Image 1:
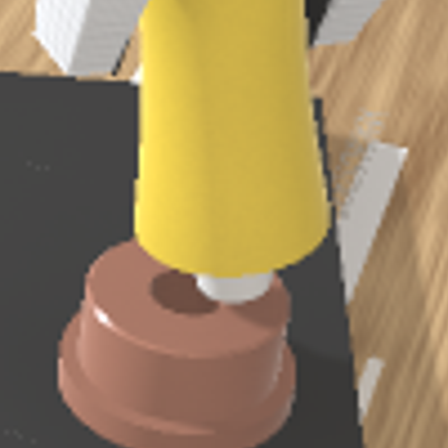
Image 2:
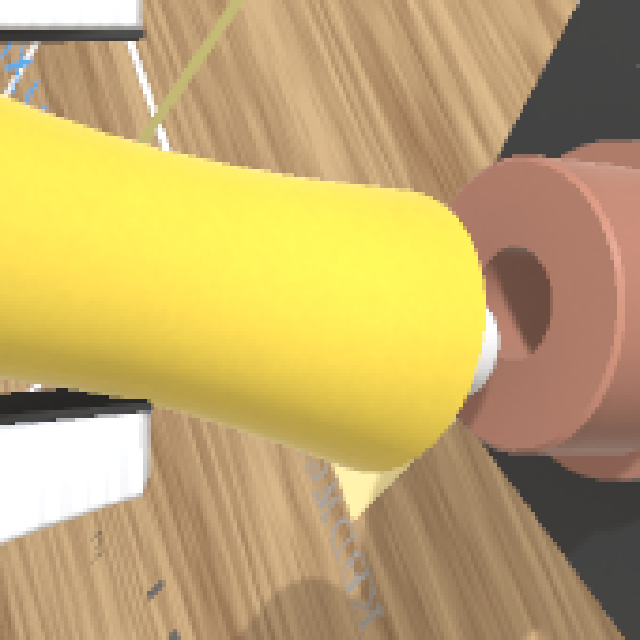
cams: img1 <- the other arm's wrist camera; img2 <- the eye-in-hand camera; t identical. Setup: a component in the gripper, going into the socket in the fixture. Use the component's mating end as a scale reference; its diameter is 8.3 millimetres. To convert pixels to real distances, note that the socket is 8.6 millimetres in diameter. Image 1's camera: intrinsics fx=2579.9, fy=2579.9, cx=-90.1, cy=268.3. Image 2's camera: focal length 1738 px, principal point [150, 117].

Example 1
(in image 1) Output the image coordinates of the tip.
[234, 280]
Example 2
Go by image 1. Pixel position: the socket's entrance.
[188, 291]
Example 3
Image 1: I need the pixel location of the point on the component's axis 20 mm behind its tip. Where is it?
[227, 128]
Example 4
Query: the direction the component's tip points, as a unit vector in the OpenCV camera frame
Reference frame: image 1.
[0.11, 0.80, 0.59]
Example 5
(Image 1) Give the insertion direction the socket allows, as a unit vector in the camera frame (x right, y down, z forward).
[-0.06, 0.80, 0.59]
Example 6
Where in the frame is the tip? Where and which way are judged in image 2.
[459, 347]
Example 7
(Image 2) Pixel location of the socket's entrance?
[512, 303]
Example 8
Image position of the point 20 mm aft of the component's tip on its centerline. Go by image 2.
[259, 300]
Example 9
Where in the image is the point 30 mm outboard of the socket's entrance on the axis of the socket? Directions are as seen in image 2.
[172, 284]
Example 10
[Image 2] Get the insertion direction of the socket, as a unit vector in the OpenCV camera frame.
[0.87, 0.09, 0.49]
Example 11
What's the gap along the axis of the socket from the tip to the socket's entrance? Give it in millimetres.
2.3 mm
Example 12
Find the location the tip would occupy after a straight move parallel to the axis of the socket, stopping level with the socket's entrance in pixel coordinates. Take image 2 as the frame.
[483, 348]
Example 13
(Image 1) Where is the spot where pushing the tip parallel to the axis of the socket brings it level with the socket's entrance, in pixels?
[231, 297]
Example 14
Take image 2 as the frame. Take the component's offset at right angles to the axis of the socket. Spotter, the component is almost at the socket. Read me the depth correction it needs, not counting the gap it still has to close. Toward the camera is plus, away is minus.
+3.3 mm
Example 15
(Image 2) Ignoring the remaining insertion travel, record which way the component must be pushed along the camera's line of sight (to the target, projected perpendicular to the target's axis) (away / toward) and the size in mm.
Toward, 3.3 mm
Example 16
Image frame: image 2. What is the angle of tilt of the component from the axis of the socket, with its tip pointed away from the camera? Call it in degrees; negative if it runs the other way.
5
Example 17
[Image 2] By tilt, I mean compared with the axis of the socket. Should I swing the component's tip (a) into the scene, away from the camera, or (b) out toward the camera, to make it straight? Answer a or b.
b
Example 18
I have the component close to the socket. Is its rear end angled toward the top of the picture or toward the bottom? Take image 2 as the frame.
Top
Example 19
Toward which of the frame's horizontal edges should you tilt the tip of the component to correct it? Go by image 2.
Toward the top edge
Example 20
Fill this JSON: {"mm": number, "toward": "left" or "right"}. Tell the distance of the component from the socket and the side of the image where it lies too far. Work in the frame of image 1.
{"mm": 4.8, "toward": "right"}
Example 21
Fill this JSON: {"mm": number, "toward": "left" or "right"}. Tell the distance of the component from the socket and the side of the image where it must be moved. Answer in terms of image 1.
{"mm": 4.8, "toward": "left"}
